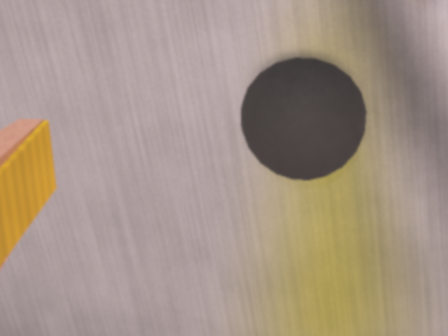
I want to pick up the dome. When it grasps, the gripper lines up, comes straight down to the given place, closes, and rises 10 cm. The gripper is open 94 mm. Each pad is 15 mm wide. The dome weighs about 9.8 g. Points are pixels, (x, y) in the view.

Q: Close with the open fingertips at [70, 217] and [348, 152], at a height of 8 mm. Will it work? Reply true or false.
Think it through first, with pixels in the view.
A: Way in: a finger hits the dome at [345, 142].
Answer: false
